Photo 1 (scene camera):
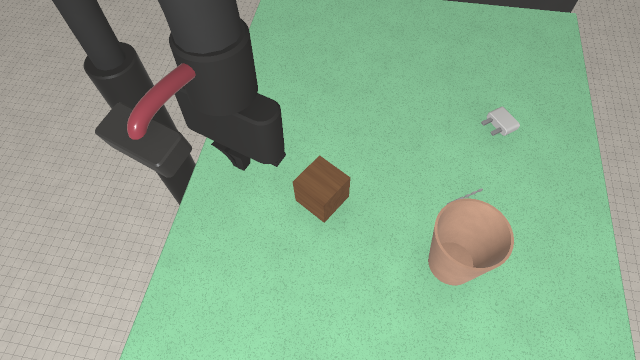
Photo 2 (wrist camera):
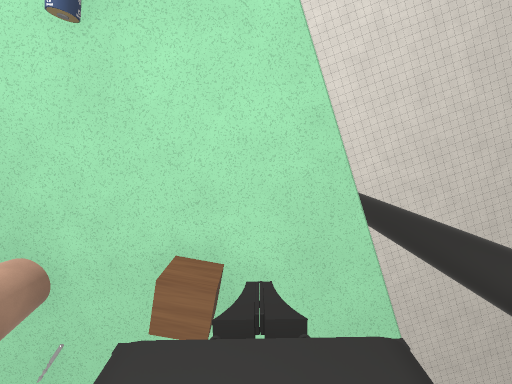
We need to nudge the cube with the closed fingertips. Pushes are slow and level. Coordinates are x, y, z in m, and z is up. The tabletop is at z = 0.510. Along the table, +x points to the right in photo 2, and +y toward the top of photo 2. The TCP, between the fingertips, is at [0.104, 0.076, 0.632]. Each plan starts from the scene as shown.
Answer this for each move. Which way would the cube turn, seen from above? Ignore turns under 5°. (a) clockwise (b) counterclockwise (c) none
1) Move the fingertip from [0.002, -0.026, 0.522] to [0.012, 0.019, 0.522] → a
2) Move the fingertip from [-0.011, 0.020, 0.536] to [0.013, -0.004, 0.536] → b
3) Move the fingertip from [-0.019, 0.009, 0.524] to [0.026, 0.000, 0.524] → b
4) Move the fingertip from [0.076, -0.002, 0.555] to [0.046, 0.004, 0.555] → a
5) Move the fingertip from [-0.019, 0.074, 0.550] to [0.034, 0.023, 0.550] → a
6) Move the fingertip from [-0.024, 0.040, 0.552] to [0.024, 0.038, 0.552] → a
